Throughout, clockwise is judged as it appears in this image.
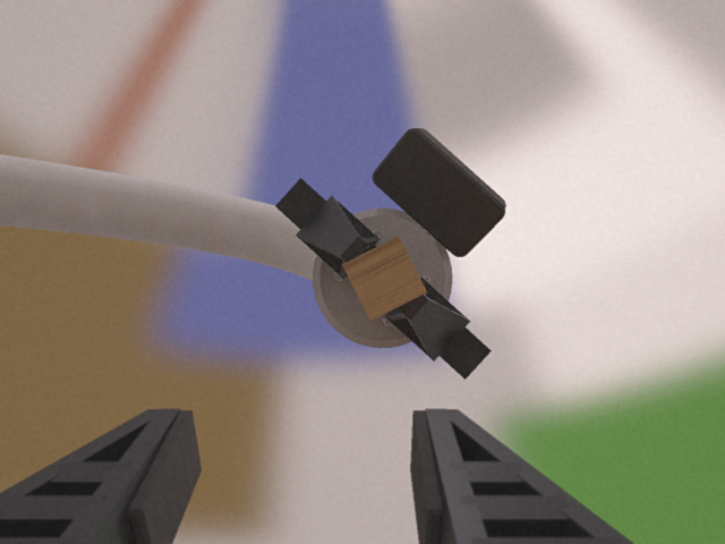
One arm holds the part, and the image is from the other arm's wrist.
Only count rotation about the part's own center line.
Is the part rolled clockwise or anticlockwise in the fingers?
Clockwise
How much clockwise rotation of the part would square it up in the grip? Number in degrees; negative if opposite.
-21
